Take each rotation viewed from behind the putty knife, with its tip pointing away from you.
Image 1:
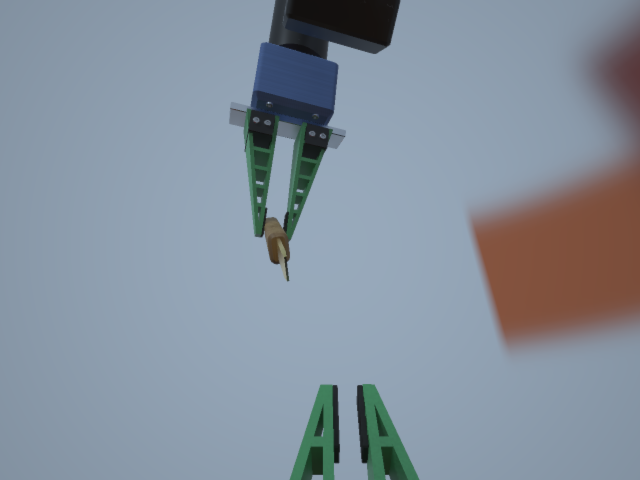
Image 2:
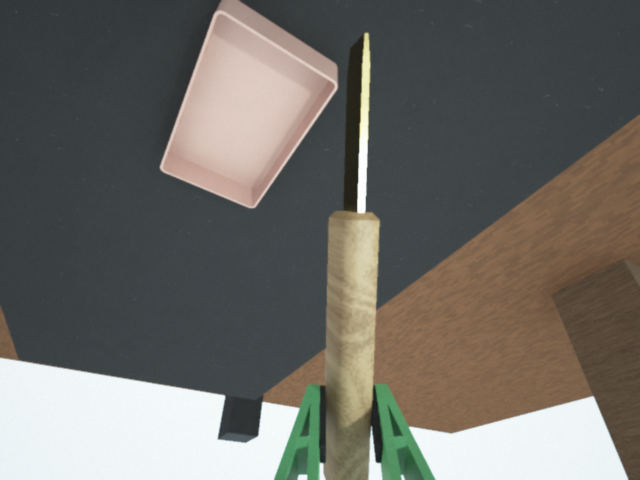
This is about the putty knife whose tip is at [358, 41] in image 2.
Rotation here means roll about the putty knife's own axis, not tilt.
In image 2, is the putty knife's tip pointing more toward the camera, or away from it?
Away
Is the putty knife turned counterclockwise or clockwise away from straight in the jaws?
Clockwise
